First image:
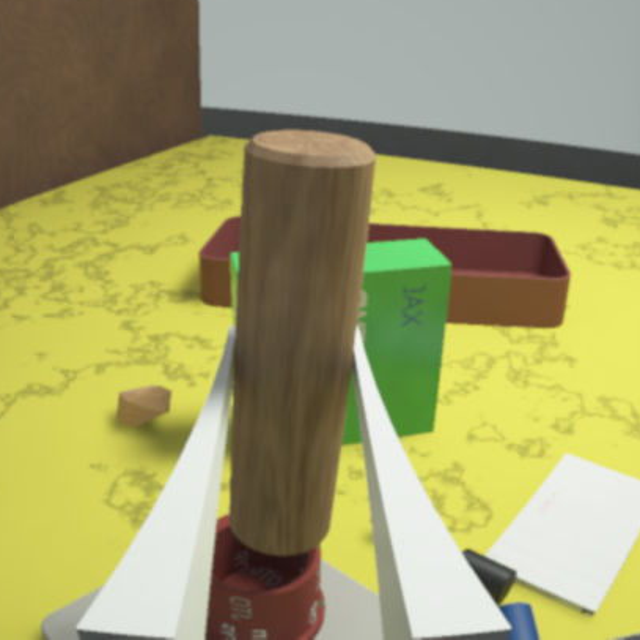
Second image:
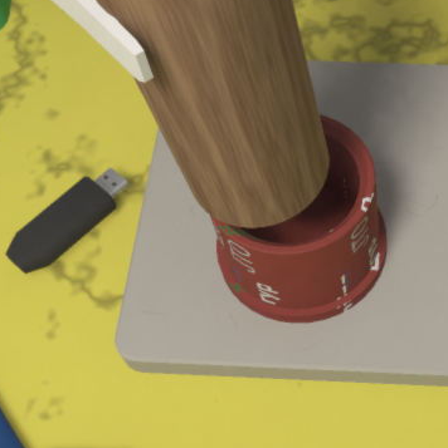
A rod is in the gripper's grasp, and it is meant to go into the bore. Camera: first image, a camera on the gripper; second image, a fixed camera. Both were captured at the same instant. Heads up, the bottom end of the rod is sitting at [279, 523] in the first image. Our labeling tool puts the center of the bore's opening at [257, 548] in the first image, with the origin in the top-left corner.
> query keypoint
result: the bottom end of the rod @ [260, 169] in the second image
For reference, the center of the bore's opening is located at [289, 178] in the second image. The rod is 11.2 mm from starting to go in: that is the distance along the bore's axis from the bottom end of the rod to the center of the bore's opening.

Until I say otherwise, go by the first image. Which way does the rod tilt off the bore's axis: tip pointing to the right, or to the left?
left
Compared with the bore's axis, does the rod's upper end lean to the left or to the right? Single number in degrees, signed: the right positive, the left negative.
4.1
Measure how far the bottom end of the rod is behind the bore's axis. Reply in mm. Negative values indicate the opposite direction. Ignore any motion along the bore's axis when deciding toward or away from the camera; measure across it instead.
0
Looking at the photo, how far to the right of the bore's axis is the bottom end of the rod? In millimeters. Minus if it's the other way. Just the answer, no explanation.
7
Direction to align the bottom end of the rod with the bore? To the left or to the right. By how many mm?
left, 7 mm
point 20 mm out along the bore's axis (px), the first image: [255, 504]
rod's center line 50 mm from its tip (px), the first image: [290, 393]
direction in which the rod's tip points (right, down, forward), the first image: [-0.07, 0.95, 0.30]
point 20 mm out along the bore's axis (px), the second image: [279, 127]
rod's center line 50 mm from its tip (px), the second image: [206, 23]
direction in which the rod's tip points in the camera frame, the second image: [0.07, 0.41, 0.91]
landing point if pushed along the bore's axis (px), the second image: [266, 197]
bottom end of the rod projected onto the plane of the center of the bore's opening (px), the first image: [279, 548]
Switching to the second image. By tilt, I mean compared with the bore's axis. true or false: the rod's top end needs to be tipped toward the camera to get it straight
false
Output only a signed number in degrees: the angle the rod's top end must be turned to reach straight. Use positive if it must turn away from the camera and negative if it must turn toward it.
2.3
